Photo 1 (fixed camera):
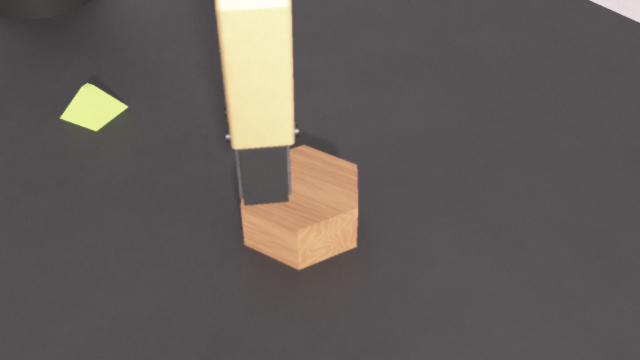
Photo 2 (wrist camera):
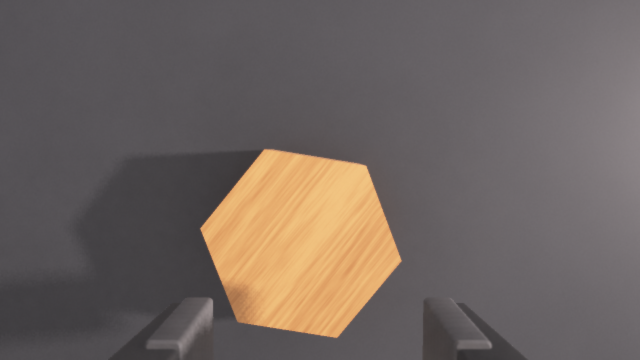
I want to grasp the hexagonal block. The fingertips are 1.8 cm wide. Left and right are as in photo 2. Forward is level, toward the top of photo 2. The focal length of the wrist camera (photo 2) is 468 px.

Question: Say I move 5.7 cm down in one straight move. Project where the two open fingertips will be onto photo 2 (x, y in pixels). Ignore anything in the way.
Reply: (248, 276) and (388, 276)

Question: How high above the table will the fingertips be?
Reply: -0.4 cm

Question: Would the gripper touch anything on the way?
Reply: Yes.

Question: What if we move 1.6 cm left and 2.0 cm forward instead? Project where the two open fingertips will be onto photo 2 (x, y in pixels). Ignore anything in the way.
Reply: (146, 258) and (357, 258)

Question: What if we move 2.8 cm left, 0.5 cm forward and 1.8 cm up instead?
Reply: (62, 350) and (309, 350)

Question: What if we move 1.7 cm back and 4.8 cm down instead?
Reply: (244, 330) and (391, 330)

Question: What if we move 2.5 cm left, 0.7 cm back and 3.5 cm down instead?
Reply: (160, 315) and (320, 315)

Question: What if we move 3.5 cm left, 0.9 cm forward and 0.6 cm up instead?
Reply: (56, 311) and (278, 311)
